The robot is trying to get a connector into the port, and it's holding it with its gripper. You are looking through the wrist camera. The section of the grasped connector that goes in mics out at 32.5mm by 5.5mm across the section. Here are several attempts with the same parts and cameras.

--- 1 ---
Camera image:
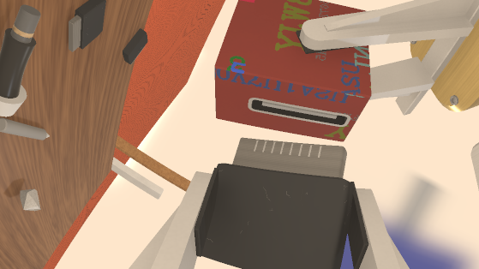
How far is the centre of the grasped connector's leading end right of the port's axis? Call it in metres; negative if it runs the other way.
-0.0012
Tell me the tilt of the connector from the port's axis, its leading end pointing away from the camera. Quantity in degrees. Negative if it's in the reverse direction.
-7
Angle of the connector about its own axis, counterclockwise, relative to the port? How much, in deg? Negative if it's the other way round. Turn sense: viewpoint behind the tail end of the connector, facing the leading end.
27
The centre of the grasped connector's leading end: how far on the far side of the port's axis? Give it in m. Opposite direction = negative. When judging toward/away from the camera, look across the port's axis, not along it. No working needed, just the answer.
-0.0088
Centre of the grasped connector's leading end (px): x=291, y=145
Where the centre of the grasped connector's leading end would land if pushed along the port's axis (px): x=297, y=97

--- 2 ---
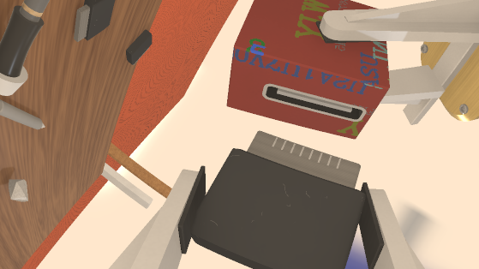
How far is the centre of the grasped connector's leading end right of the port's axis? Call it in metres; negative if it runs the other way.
0.0002
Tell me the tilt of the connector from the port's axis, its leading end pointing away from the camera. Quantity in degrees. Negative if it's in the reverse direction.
2
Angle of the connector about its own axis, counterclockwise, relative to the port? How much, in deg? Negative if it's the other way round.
9
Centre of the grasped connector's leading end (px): x=307, y=152
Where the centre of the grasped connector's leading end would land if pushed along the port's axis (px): x=315, y=103
